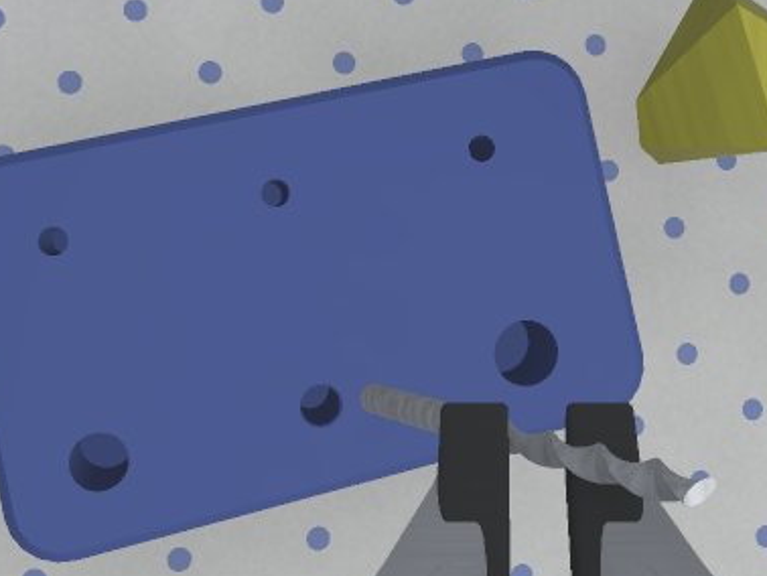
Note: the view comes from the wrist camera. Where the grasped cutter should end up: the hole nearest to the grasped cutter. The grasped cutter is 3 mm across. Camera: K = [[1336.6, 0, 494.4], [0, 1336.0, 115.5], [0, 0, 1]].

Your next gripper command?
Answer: Tilt the grasped cutter's tail end 16 degrees to the left, pivoting on its leading end. Shift the grasped cutter 0.0047 m to the left and 0.0018 m toward the bottom of the picture. Then slide it straight in.
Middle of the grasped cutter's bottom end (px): (372, 397)
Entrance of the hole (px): (320, 405)
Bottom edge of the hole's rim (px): (320, 425)
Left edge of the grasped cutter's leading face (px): (359, 398)
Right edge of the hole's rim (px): (340, 404)
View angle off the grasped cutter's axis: 24 degrees
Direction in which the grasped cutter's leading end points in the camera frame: [-0.47, 0.07, 0.88]
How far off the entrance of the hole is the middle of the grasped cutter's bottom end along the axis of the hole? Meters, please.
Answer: Can't tell exactly from nearly end-on: probably 0.0000 to 0.0130 m. A look from the side would settle it.
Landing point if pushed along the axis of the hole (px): (362, 388)
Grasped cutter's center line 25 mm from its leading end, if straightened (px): (408, 434)
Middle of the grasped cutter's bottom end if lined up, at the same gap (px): (327, 416)
